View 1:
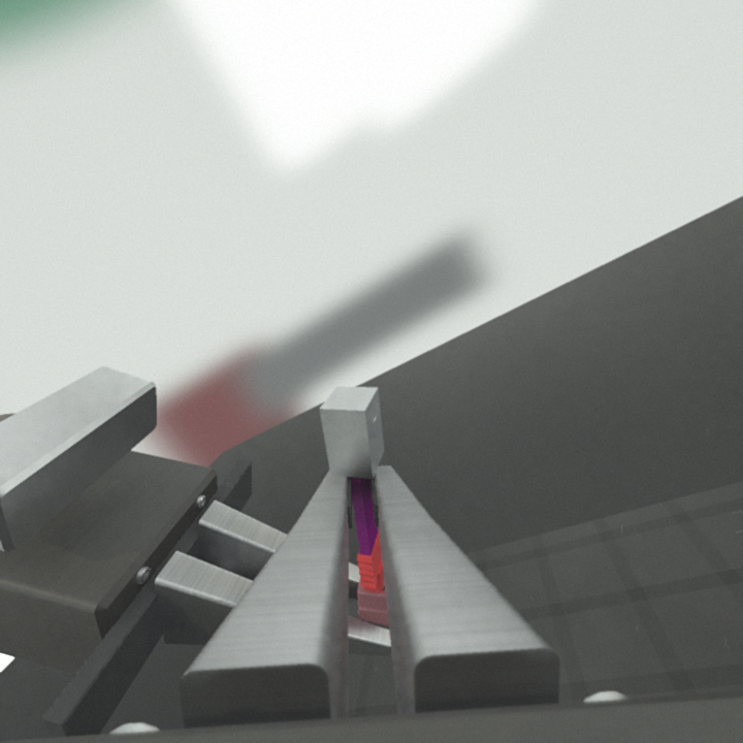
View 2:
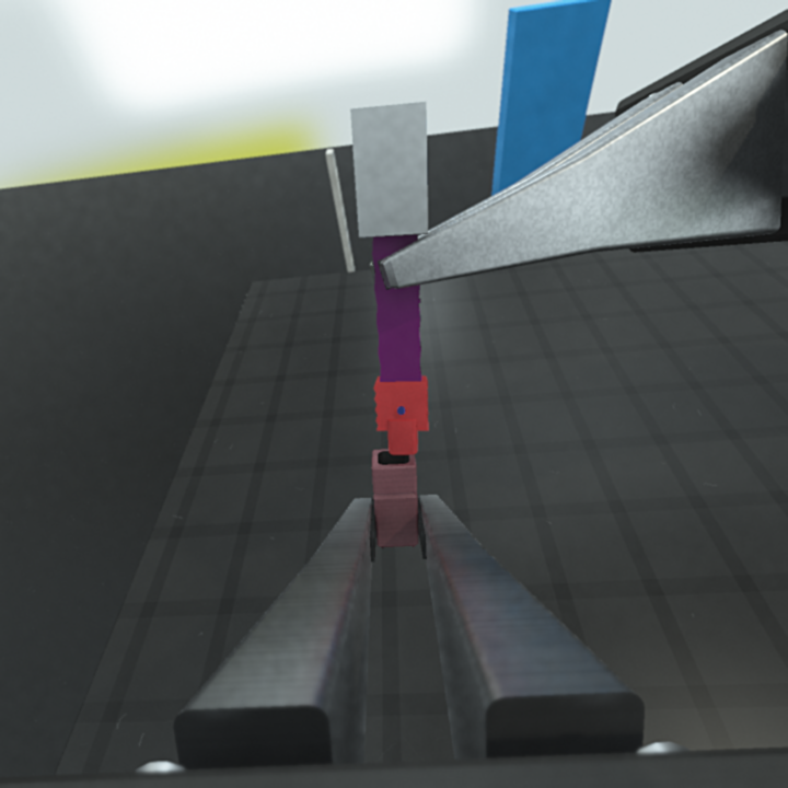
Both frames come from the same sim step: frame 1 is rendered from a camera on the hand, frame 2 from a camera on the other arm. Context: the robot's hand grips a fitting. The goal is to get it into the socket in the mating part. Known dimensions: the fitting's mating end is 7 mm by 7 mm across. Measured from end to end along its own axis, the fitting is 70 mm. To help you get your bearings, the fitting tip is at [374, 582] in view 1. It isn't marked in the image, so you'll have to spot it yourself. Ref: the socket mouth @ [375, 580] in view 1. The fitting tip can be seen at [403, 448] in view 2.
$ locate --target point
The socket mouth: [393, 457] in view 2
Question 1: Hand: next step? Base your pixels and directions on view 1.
Swing the fitting's back end 4 degrees to the right, pivoting on its tip. Twist it 7 degrees anticlockwise, as seen from its back end. Move the fitting 0.0027 m away from the viewer. Then guide it straight in.

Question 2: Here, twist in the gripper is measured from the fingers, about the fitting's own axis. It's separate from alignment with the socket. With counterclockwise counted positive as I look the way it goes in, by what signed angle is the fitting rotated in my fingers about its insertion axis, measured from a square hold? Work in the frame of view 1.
-18°

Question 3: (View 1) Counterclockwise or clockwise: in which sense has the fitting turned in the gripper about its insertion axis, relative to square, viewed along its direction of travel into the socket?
Clockwise
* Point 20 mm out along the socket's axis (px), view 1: [373, 537]
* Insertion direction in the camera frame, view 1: [0.04, 0.91, 0.41]
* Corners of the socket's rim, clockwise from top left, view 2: [377, 451], [408, 449], [410, 463], [377, 465]
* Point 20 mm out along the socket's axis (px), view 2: [389, 380]
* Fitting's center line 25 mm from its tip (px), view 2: [399, 350]
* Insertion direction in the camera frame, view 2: [0.05, 0.95, 0.31]
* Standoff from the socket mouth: 0.0022 m
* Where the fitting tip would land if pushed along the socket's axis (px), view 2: [403, 456]
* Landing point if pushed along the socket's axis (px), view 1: [374, 587]
